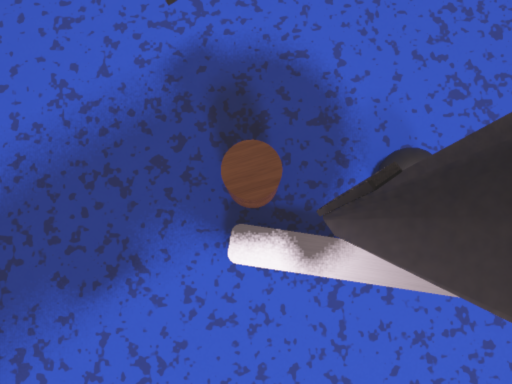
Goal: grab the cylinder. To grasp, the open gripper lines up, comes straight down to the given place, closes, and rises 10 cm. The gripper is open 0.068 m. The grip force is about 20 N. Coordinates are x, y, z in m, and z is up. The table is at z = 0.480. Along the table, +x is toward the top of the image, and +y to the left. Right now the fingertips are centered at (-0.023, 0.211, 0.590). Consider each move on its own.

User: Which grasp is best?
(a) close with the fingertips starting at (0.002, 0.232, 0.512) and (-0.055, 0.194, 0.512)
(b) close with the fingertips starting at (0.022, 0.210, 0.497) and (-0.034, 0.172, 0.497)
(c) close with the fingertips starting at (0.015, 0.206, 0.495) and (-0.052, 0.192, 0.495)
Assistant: (a)

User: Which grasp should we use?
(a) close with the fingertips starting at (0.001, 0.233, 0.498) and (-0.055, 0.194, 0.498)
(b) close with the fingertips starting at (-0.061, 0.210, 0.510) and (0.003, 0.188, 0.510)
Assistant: (a)

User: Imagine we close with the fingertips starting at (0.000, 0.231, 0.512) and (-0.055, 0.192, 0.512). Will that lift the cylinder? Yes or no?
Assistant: Yes

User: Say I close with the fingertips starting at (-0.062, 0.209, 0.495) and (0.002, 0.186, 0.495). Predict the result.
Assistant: A finger catches its edge, and pushes it aside.

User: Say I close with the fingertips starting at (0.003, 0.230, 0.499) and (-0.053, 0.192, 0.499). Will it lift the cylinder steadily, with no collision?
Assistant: Yes

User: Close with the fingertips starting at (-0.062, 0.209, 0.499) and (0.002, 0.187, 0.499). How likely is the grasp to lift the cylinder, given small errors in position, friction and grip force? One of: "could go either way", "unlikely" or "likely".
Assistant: unlikely

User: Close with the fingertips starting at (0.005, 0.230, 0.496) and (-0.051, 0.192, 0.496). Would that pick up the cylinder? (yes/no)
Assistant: yes

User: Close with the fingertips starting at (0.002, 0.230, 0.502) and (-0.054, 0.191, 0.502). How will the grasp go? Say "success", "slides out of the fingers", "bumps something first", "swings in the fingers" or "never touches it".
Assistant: success
